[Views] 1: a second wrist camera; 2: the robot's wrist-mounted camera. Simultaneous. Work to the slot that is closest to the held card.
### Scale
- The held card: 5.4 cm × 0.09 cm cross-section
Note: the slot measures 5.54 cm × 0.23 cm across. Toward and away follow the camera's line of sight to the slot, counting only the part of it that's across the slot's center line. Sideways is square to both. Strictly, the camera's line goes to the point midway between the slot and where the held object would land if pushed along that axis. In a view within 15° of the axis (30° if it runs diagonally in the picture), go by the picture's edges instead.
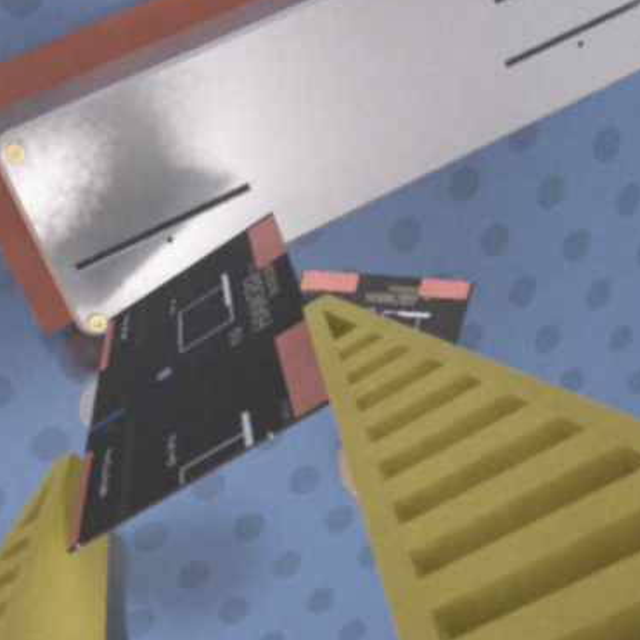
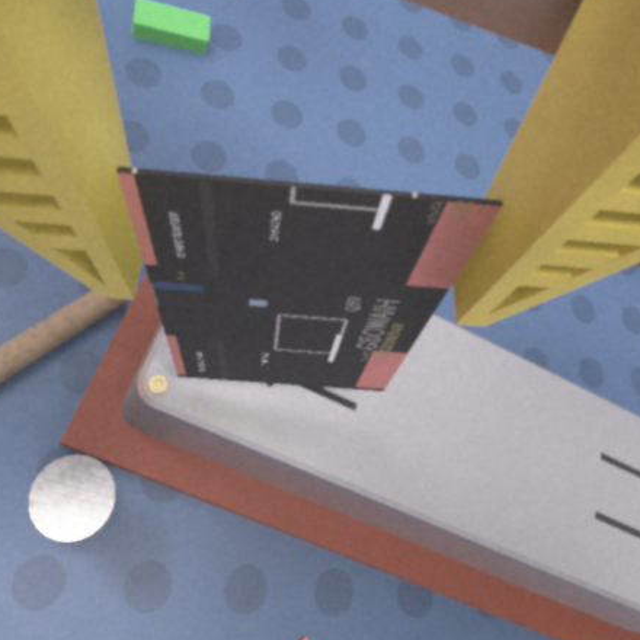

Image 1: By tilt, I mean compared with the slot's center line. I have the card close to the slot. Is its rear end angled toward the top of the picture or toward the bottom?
Bottom
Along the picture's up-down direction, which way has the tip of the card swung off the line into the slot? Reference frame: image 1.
Upward
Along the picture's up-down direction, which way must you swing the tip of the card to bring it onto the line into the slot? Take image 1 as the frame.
Downward
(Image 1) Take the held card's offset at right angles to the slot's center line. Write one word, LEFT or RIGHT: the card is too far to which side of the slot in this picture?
RIGHT
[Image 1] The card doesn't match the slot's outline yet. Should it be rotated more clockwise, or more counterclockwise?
It should be rotated more clockwise.
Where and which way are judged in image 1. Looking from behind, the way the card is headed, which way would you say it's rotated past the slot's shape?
Counterclockwise.
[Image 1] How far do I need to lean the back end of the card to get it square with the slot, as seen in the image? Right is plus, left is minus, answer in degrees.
17°
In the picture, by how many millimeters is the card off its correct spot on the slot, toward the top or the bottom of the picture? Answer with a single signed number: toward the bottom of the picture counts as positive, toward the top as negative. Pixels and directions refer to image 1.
+7 mm
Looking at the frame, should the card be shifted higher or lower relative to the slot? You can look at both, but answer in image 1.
Higher
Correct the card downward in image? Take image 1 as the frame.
No
